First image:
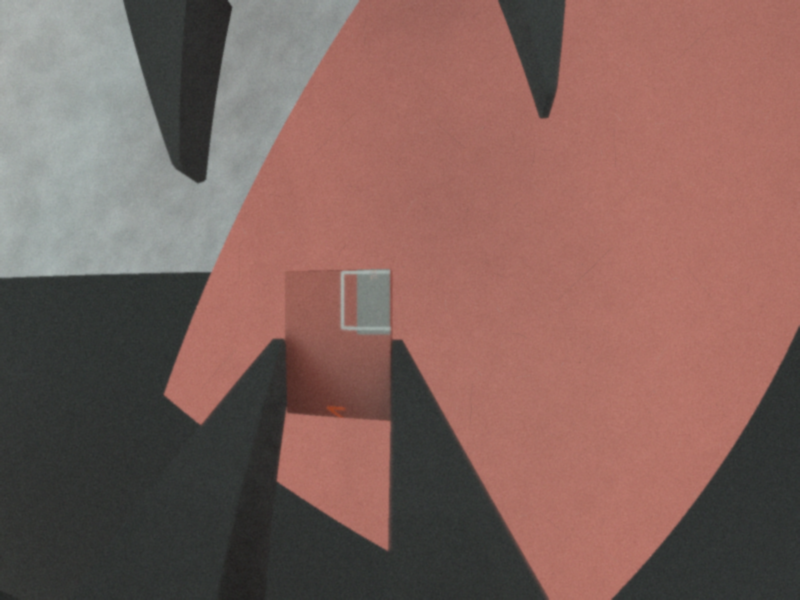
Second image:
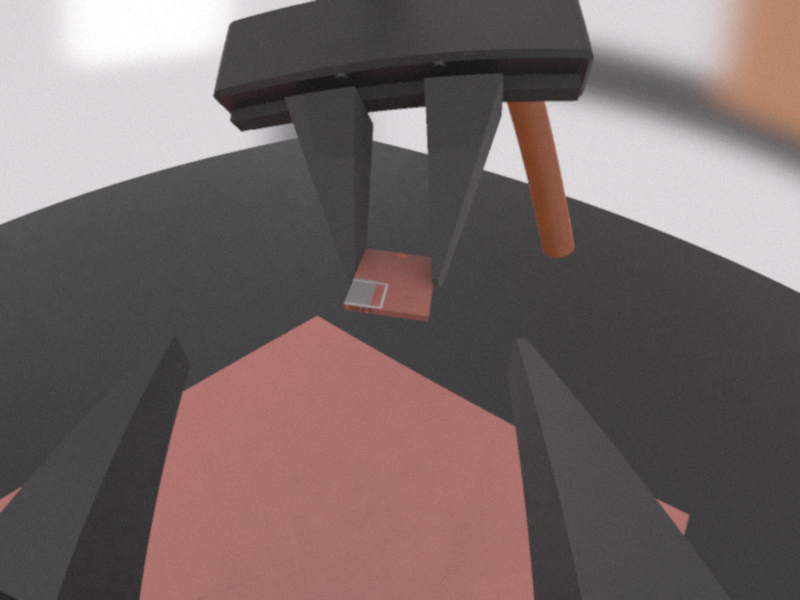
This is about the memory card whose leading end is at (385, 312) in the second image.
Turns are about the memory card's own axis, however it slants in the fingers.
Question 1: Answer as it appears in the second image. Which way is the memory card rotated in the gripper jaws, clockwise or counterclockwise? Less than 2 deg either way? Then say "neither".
Clockwise
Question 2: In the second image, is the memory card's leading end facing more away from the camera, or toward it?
Toward
